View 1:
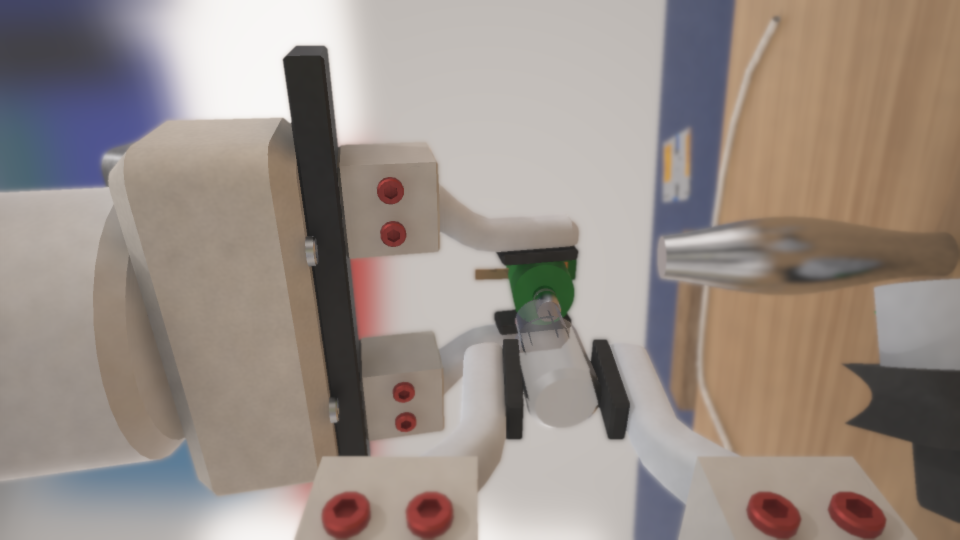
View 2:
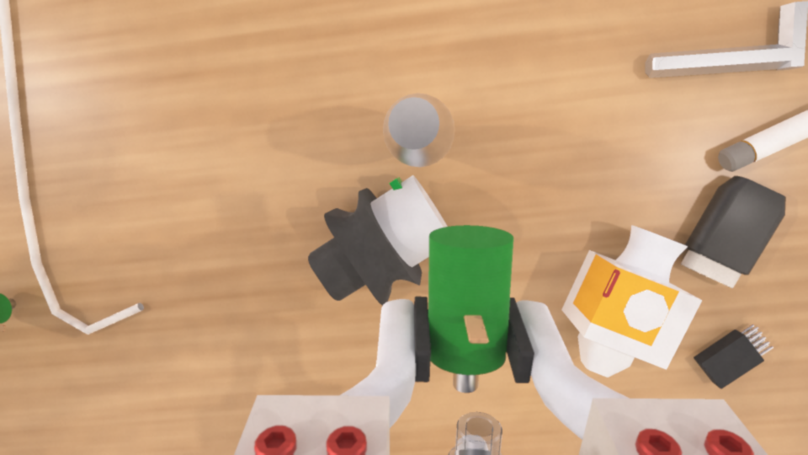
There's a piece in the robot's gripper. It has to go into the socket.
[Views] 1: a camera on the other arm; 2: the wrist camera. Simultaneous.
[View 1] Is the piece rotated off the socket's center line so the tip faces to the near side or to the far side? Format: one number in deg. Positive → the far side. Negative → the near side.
-1

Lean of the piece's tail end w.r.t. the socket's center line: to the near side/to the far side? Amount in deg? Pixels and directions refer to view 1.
Far side, 1°

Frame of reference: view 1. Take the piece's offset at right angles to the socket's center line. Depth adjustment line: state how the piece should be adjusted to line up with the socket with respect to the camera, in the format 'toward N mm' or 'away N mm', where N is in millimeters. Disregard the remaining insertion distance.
toward 4 mm

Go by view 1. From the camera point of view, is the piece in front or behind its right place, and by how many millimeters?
Behind, 4 mm

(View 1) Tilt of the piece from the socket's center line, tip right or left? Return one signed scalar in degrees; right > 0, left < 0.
-1

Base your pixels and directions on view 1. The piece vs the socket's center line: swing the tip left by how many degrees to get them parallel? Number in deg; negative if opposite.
-1
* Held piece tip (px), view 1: (549, 311)
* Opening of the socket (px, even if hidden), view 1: (537, 318)
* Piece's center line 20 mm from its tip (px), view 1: (535, 268)
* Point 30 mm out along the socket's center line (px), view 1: (515, 250)
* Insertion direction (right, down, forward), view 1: [0.09, 0.45, -0.89]
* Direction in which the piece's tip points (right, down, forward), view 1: [0.06, 0.44, -0.90]
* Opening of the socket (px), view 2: (479, 425)
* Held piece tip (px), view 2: (465, 385)
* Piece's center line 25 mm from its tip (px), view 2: (470, 259)
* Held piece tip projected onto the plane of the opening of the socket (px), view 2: (463, 412)
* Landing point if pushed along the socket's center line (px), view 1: (555, 328)

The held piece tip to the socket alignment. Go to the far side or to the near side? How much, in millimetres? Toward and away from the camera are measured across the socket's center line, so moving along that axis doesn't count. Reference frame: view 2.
Near side, 3 mm

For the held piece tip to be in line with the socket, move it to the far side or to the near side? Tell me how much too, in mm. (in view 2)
Near side, 3 mm

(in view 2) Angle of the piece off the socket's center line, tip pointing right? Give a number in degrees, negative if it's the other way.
1
